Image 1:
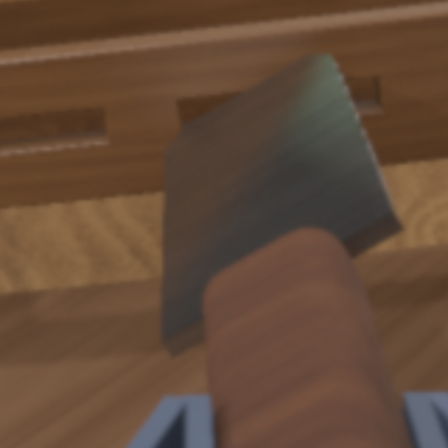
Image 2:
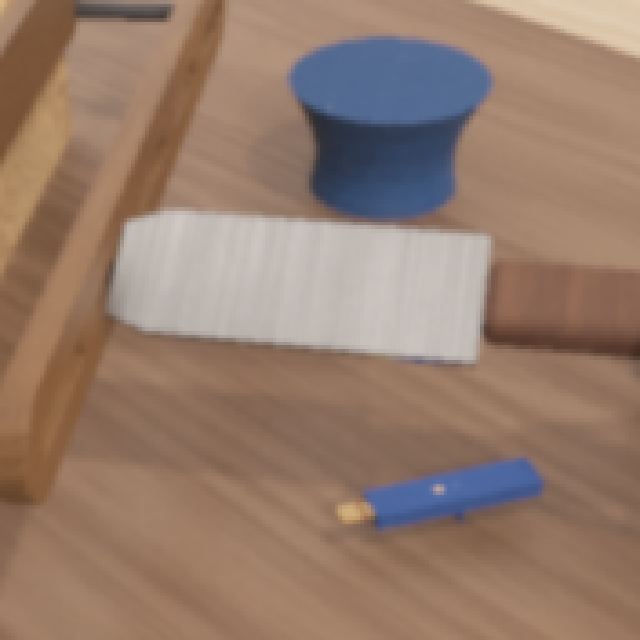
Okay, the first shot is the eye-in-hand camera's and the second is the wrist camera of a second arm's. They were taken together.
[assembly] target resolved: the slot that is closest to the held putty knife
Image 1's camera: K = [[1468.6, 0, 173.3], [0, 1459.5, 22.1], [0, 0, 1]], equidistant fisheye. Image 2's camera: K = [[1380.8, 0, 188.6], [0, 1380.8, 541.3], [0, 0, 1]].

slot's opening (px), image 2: [113, 268]
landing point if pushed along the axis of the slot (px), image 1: [247, 89]
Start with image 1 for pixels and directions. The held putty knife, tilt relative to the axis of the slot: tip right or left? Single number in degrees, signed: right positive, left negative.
2.1
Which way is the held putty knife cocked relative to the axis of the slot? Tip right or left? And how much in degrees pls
right, 2.1°
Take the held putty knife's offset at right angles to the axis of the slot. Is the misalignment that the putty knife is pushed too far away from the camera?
No
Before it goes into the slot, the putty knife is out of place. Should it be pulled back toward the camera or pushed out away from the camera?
Pushed out
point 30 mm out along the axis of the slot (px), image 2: [269, 279]
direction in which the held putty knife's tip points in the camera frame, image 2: [-0.98, -0.12, 0.17]
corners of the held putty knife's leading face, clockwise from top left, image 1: [185, 125], [307, 54], [311, 60], [190, 131]
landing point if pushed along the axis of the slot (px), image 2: [107, 267]
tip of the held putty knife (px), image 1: [248, 93]
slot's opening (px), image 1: [281, 105]
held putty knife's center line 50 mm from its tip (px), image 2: [384, 292]
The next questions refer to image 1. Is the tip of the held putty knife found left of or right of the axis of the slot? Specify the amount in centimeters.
left, 0.38 cm
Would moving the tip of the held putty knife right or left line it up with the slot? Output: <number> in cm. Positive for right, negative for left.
0.38
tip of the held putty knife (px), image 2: [116, 268]
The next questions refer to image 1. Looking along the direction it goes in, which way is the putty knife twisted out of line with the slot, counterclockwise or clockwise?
It's twisted 25.6° counterclockwise out of line.
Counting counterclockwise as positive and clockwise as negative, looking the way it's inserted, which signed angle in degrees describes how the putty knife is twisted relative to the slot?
25.6°
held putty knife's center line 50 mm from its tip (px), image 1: [270, 222]
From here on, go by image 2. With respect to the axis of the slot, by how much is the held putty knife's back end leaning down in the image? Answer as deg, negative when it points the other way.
1.2
